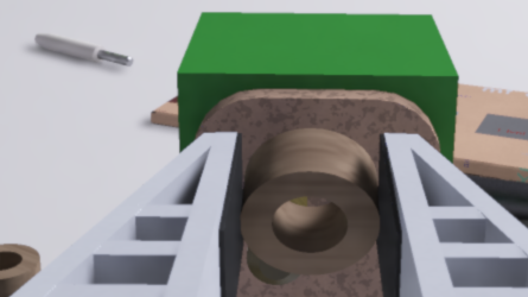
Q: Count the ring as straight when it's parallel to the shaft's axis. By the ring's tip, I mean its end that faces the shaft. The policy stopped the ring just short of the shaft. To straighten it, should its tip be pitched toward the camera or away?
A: Its tip should be pitched away from the camera.

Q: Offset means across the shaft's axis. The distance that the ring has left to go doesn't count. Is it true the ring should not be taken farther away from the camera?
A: No

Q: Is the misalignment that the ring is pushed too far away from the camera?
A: No

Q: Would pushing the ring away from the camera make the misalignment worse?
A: No

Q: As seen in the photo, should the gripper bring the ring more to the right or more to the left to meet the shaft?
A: It should bring it more to the left.

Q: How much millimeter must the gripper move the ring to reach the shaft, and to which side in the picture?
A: 4.4 mm to the left
